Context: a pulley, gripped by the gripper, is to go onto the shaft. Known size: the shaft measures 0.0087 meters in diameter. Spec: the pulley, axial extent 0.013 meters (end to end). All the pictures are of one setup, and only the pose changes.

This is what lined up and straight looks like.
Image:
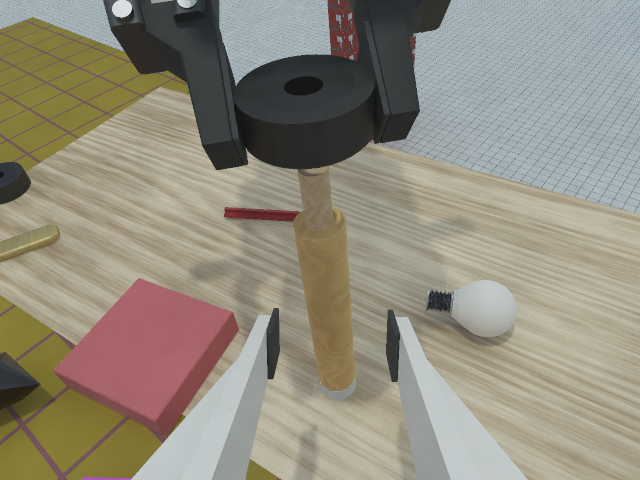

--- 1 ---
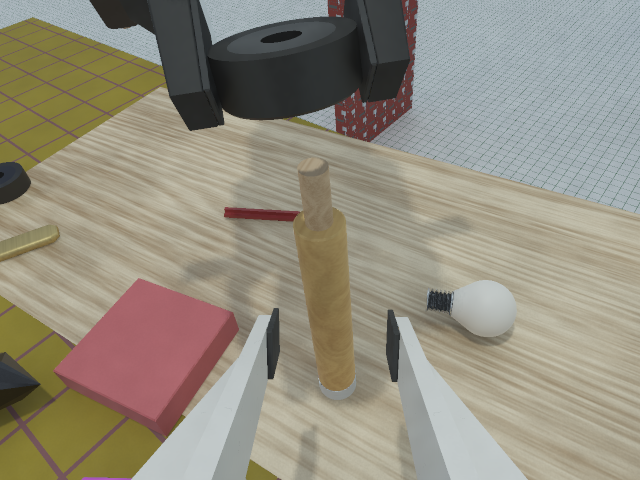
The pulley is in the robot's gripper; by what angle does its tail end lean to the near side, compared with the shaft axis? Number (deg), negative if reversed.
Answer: -10
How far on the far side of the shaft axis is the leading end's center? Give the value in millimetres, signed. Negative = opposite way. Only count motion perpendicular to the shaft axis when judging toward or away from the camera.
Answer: -1
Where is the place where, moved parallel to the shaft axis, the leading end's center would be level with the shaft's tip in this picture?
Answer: (302, 171)
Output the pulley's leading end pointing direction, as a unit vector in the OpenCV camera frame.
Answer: [0.16, 0.80, 0.57]
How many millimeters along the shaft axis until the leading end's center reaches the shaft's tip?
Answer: 23 mm

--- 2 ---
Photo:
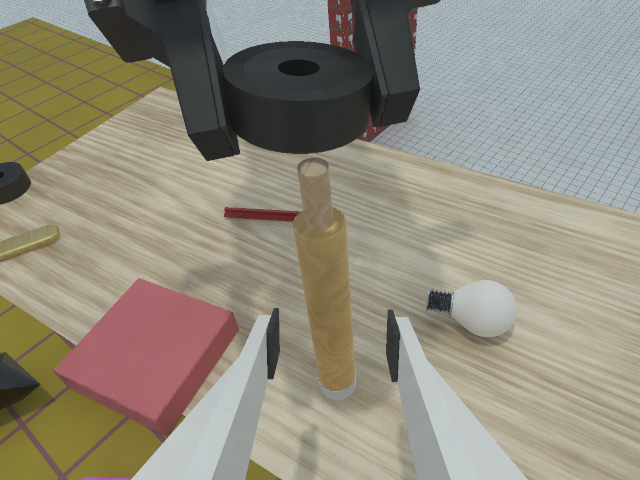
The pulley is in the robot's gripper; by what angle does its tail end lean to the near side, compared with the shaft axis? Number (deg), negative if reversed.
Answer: -3
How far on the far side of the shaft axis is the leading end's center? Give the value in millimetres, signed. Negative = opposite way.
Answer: -4
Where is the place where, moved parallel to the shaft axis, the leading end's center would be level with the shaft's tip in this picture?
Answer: (306, 175)
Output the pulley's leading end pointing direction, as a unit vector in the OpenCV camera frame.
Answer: [-0.03, 0.75, 0.66]
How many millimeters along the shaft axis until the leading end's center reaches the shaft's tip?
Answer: 17 mm

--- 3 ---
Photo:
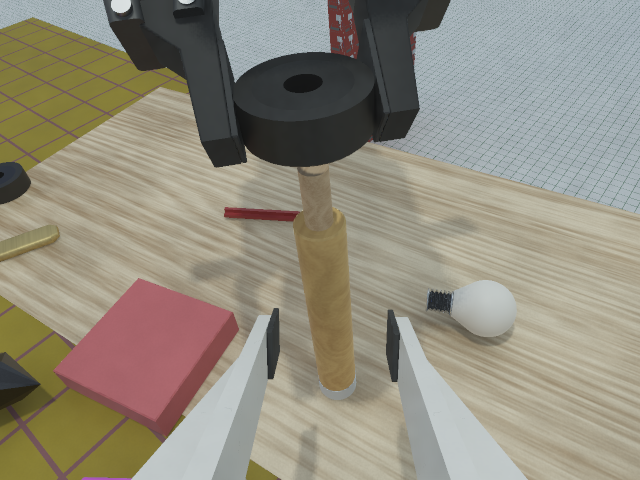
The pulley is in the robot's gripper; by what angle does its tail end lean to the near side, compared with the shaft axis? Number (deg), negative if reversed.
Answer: 0
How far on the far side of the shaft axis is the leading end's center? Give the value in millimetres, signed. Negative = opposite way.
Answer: 0
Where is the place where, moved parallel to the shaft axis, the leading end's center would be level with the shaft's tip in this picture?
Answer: (312, 166)
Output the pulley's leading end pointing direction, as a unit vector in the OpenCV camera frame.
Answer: [0.08, 0.70, 0.71]
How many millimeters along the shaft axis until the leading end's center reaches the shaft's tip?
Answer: 12 mm

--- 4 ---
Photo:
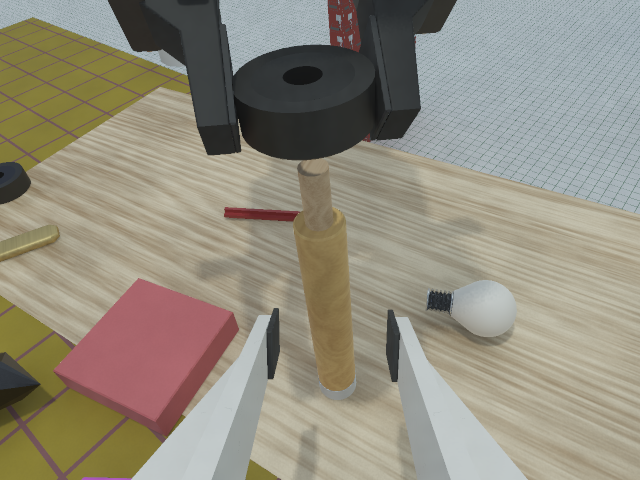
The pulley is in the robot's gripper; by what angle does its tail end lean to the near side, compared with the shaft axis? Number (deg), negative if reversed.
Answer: 0
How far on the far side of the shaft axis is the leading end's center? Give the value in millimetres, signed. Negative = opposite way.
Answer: 0
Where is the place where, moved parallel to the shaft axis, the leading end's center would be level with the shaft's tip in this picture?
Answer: (313, 167)
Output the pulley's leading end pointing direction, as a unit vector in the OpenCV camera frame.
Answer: [0.08, 0.70, 0.71]
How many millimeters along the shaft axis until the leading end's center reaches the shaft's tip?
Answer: 14 mm

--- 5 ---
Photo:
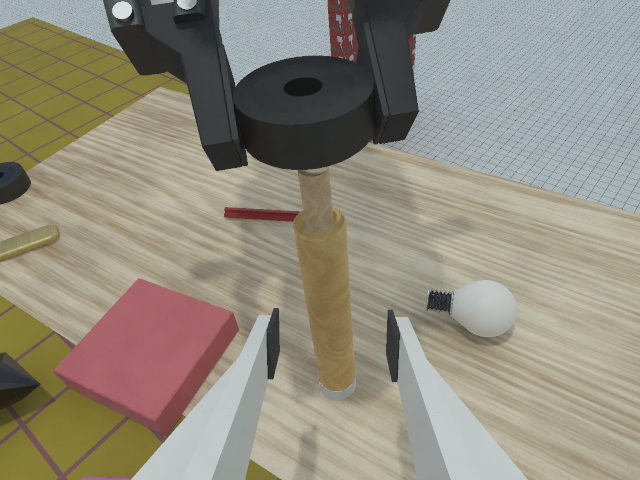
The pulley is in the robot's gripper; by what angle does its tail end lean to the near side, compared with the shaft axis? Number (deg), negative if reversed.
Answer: 0
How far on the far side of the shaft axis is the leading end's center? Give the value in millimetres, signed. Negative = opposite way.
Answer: 0
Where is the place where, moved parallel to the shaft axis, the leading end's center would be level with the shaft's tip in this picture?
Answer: (312, 166)
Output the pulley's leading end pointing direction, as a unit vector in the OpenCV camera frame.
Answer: [0.08, 0.70, 0.71]
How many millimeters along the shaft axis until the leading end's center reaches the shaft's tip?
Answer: 11 mm

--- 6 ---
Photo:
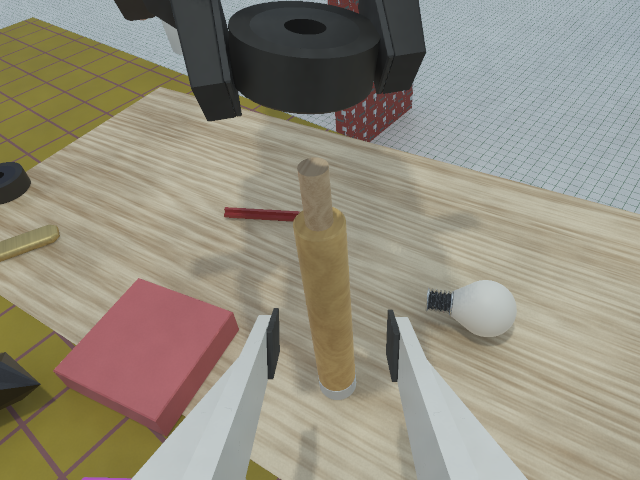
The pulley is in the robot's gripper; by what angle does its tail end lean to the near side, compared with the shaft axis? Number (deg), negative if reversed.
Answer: -1
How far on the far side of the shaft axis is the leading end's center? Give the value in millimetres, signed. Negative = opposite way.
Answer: 2
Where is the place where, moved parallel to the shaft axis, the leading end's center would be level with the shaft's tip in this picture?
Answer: (311, 162)
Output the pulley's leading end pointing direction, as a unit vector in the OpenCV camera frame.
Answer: [-0.08, 0.72, 0.69]
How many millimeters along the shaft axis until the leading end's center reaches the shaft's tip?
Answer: 24 mm
